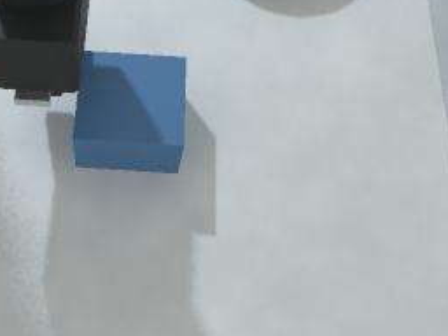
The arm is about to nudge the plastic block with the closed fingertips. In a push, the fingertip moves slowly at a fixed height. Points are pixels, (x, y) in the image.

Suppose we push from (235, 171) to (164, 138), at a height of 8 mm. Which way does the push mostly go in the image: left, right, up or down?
left

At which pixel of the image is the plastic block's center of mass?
(130, 112)

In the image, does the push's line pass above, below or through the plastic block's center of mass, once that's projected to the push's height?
Through it

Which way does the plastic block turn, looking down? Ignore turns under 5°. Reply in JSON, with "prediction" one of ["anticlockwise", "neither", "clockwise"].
{"prediction": "neither"}
